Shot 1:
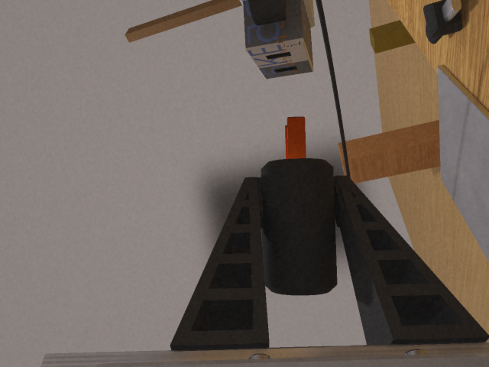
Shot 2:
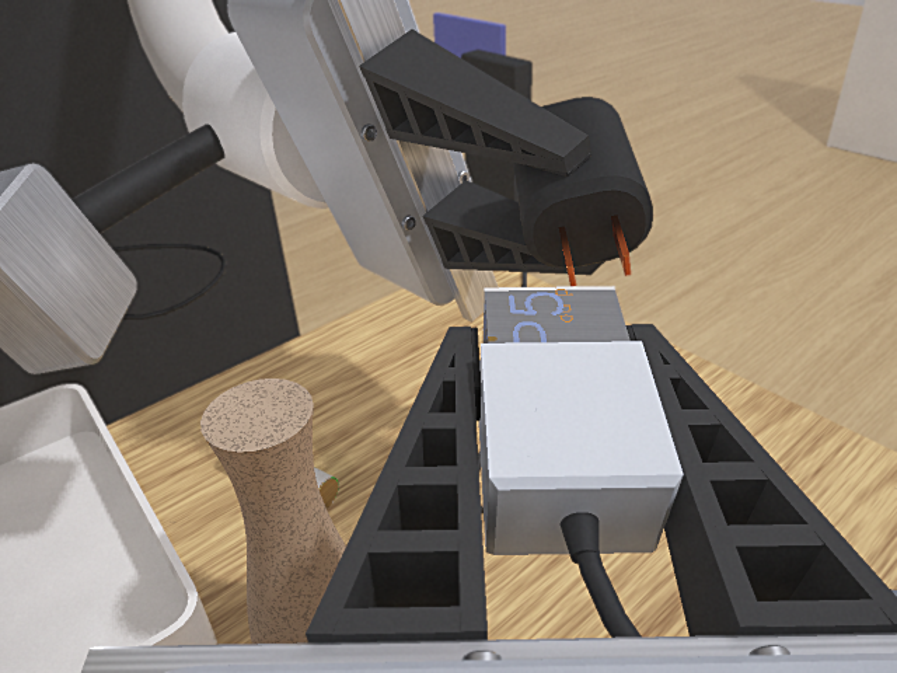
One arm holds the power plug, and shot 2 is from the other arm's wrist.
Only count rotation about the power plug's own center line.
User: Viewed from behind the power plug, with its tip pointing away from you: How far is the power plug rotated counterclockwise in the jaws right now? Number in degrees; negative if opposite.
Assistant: +3

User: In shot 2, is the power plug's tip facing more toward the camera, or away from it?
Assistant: Toward

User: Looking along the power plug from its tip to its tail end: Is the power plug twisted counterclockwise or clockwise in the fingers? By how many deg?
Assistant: Clockwise, 3°
